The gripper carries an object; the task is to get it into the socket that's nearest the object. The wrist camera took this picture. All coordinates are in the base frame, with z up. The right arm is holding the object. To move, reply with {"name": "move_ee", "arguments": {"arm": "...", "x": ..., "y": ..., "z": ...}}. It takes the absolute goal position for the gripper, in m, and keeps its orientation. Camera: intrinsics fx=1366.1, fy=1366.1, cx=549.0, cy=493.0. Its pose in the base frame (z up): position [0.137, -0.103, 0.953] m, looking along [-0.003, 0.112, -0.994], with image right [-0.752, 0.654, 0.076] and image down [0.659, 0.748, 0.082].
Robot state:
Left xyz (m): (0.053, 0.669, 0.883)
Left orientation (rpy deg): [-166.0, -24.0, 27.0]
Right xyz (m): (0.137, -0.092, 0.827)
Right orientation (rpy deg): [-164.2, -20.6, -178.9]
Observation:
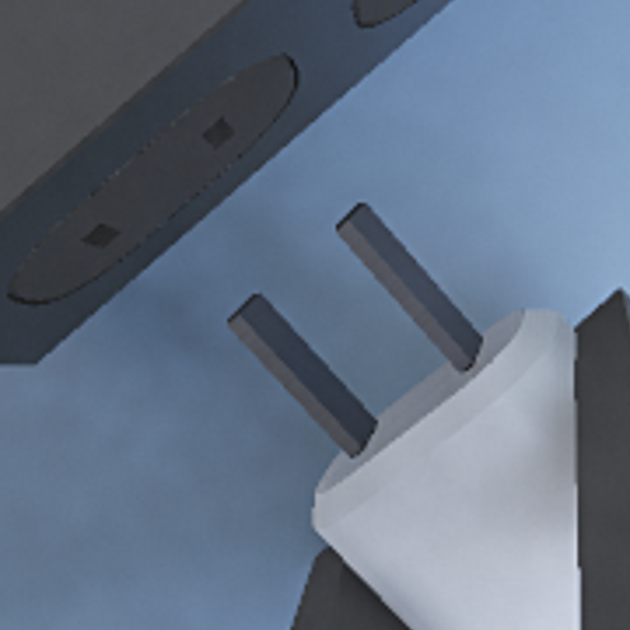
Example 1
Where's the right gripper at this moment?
(0.137, -0.092, 0.827)

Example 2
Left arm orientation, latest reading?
[-166.0, -24.0, 27.0]
